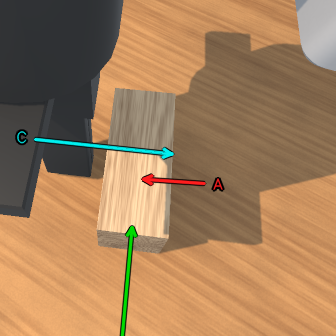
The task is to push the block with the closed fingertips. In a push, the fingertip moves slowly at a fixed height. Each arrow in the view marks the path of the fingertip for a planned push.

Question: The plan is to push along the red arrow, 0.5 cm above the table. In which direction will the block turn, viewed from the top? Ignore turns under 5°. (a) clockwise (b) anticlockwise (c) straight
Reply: c

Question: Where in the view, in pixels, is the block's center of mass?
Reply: [136, 170]

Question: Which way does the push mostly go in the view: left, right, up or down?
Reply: left

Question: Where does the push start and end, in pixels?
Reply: From [204, 183] to [143, 179]
